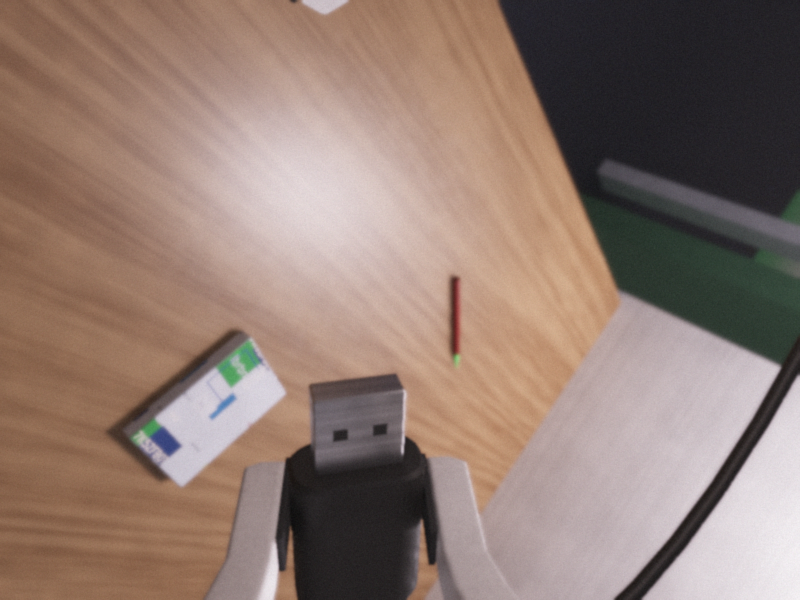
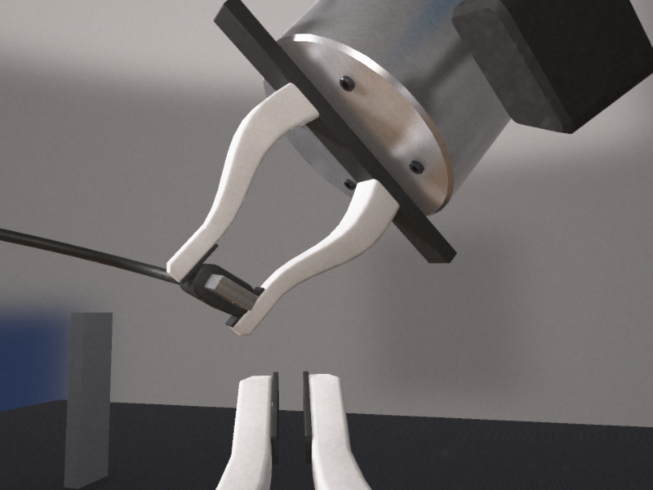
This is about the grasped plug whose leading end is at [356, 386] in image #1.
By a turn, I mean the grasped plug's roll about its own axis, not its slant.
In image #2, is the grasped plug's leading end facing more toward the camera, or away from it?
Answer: toward

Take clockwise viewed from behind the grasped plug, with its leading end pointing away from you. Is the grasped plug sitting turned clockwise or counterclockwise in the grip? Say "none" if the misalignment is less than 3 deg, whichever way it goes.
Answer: clockwise
